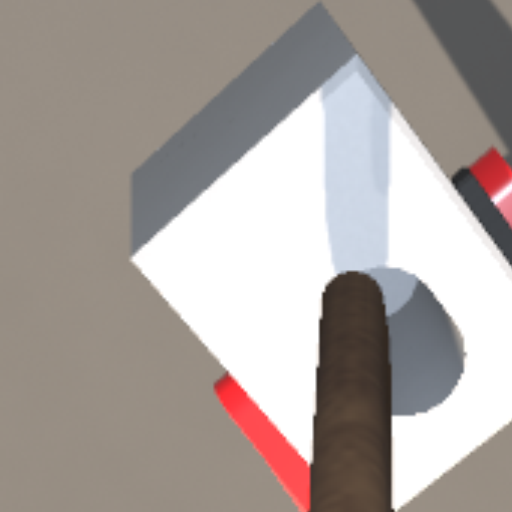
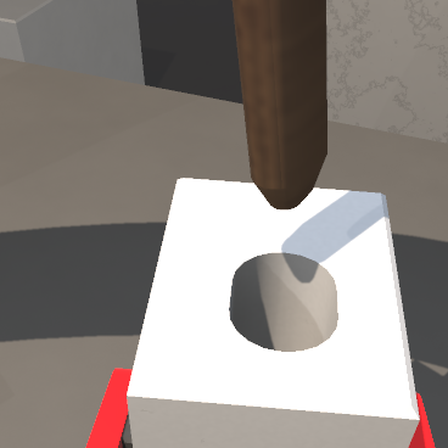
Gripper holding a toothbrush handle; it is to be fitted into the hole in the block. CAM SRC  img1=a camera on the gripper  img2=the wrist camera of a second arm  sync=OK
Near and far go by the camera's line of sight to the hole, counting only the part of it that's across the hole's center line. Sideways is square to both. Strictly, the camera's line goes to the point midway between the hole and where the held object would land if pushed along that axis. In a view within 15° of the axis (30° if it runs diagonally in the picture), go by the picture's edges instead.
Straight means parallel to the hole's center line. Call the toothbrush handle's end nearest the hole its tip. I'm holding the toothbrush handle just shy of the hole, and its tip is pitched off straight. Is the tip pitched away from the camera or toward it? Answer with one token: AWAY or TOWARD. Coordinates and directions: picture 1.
TOWARD
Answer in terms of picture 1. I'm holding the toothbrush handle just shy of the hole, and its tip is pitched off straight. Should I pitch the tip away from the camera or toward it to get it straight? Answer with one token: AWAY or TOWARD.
AWAY
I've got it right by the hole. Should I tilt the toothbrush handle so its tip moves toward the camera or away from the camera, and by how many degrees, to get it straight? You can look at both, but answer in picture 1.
Tip away from the camera, 3°
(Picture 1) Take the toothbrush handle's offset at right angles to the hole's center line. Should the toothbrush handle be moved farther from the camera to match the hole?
Yes
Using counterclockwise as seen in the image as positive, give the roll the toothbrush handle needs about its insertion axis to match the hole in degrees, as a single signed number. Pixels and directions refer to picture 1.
29
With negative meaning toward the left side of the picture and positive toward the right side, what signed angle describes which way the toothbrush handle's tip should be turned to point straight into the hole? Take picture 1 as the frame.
-9°
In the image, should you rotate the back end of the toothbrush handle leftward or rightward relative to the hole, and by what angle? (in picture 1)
Rightward, 9°
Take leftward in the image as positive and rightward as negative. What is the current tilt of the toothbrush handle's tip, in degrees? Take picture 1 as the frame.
-9°
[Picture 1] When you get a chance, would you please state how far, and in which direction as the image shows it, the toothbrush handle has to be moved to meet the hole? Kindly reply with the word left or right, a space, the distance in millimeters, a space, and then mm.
right 2.4 mm
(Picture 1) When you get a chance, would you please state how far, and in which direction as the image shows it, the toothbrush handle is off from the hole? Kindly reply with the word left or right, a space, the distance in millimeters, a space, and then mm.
left 2.4 mm
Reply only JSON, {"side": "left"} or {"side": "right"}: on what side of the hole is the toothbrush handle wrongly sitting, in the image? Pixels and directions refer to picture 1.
{"side": "left"}
